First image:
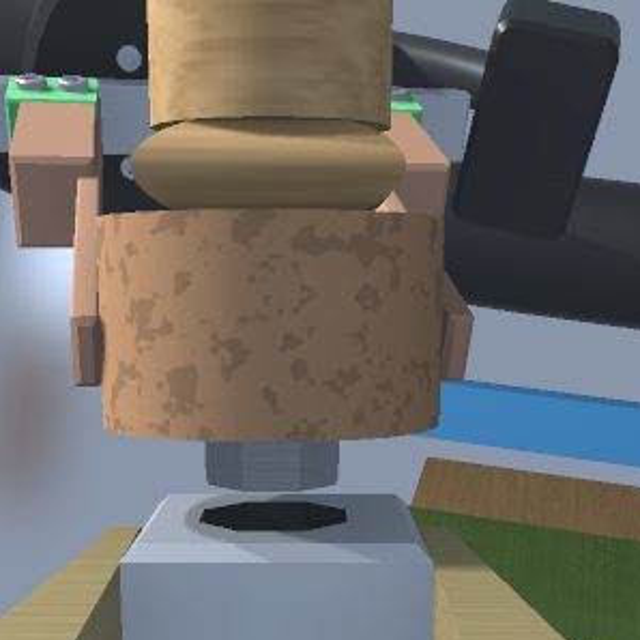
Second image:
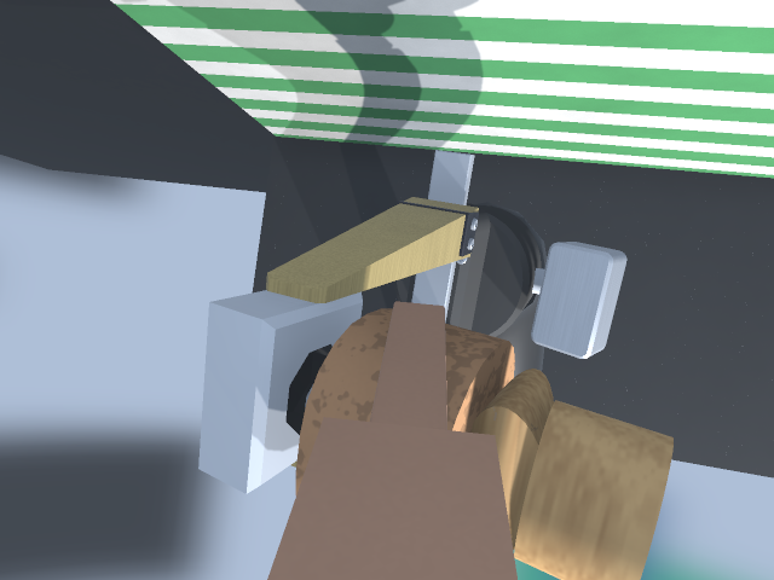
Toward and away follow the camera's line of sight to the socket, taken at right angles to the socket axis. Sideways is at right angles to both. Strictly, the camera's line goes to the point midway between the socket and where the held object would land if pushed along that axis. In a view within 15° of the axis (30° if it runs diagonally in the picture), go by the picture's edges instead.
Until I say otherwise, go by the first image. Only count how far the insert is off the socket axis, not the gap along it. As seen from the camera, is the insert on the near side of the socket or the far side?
far
